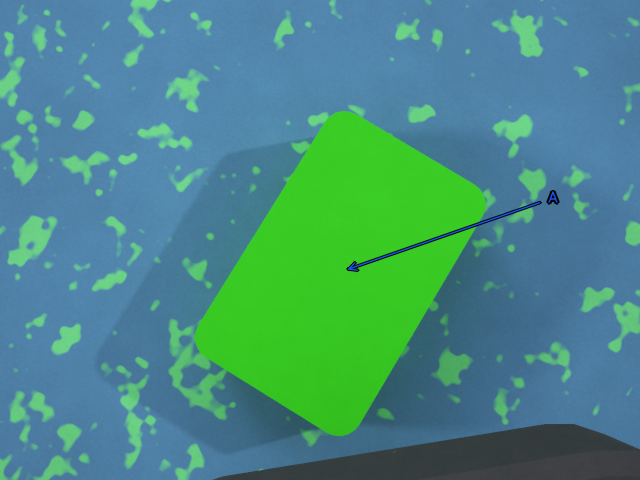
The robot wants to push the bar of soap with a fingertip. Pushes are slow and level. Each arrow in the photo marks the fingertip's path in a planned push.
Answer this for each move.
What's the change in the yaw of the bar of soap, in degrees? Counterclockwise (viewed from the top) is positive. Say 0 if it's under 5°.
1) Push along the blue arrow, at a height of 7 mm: 10
